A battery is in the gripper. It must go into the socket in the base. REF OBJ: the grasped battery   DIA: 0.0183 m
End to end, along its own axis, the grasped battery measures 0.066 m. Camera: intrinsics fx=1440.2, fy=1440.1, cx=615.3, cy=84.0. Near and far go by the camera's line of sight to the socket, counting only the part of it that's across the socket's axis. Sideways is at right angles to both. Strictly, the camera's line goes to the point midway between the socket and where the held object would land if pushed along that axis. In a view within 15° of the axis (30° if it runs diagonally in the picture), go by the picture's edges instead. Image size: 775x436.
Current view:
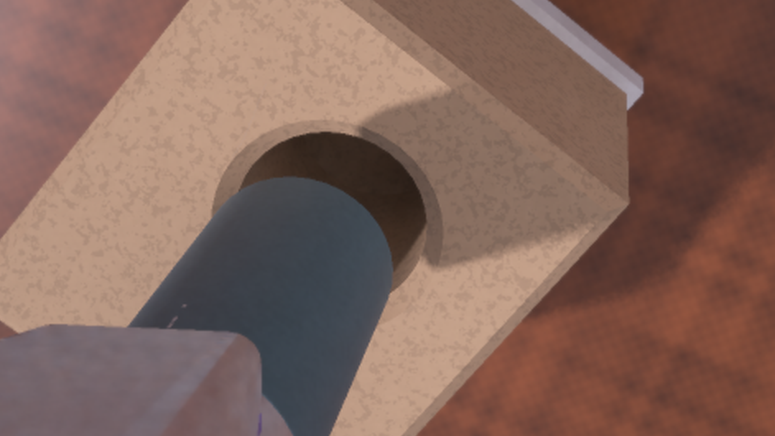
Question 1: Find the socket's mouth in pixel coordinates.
[327, 229]
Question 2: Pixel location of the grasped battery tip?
[298, 264]
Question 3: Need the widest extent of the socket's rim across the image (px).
196 px
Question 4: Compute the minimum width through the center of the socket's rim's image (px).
176 px
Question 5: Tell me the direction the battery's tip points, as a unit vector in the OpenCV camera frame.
[0.04, -0.31, 0.95]
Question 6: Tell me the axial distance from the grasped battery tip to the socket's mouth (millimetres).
12 mm
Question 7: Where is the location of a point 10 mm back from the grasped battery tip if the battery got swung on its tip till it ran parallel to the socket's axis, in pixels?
[275, 311]
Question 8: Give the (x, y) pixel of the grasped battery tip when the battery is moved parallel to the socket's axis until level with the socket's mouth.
[322, 216]
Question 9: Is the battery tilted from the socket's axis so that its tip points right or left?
Right
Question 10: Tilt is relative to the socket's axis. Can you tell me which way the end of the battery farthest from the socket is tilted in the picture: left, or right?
Left
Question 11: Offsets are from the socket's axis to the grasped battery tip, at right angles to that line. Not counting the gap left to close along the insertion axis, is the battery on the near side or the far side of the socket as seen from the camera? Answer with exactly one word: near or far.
near
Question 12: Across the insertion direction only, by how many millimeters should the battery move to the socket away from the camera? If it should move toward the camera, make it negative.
+1 mm
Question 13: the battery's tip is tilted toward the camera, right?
yes
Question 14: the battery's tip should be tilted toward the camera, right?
no
